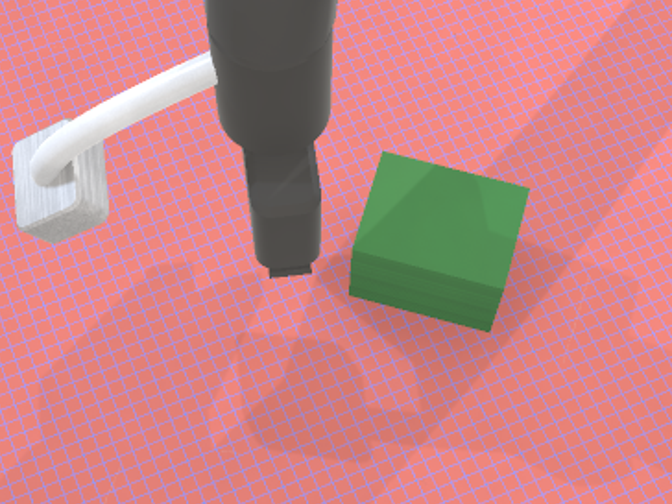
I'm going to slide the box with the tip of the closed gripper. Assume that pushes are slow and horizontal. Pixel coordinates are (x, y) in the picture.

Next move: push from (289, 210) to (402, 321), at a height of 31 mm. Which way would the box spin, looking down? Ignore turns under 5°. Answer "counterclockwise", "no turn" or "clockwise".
counterclockwise
